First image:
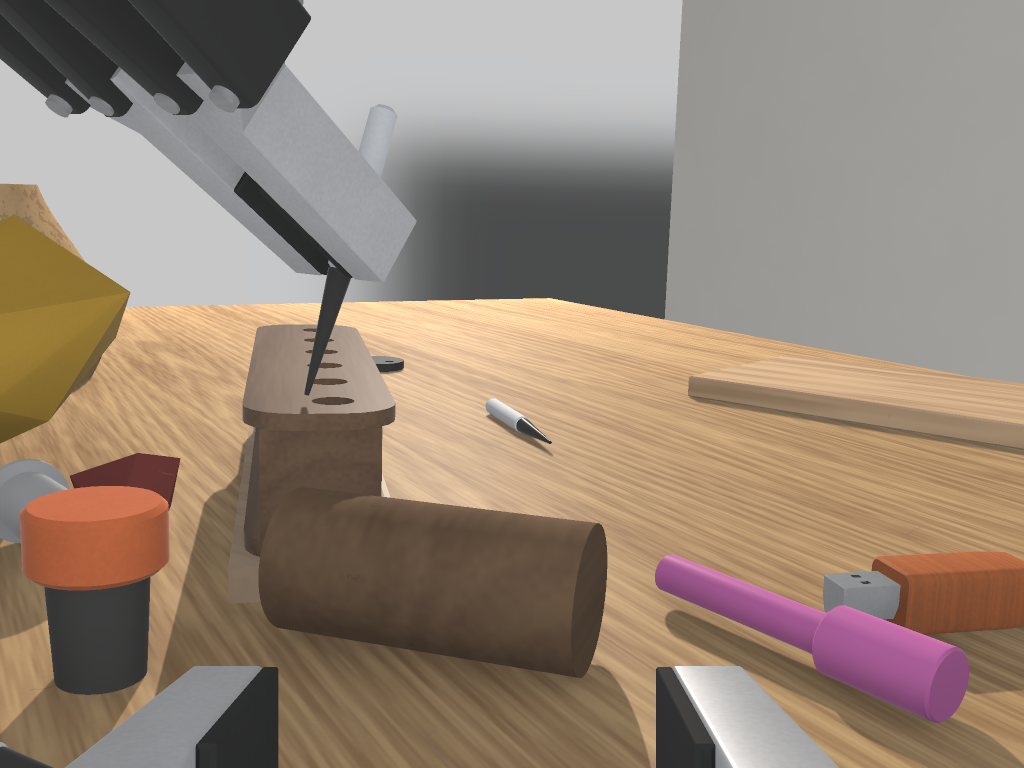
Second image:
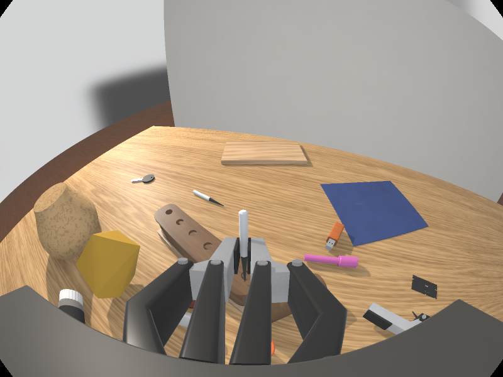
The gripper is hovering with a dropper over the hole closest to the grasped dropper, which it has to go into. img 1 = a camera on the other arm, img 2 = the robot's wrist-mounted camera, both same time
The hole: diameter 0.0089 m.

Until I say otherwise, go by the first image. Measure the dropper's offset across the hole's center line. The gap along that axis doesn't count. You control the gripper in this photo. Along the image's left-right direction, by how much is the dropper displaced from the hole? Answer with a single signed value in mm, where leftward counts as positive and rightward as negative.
+5.4 mm
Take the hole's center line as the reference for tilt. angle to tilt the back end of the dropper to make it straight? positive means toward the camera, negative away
+13°
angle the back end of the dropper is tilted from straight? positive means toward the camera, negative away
-13°
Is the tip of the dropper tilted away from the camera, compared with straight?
No
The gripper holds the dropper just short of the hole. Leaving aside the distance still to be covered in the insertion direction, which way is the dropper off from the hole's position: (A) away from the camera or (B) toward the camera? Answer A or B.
B
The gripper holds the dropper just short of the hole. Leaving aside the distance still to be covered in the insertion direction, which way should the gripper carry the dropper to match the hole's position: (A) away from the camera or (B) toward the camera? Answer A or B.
A
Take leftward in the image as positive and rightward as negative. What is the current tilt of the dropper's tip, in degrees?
15°
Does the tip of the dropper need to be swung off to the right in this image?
Yes.
